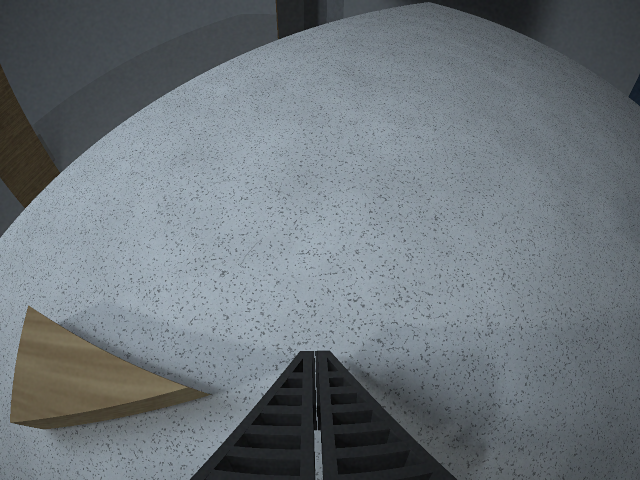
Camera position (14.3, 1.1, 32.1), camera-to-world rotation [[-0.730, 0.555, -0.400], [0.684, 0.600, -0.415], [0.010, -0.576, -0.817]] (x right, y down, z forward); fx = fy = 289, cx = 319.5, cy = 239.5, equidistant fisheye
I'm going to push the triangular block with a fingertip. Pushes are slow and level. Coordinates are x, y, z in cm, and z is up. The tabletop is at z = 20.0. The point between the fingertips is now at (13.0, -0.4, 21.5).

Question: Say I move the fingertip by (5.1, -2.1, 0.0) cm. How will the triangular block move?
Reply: It slides along with almost no turn.

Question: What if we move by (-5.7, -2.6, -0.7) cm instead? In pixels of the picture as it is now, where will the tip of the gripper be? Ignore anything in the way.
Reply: (365, 243)

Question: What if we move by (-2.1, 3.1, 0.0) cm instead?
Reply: (413, 381)
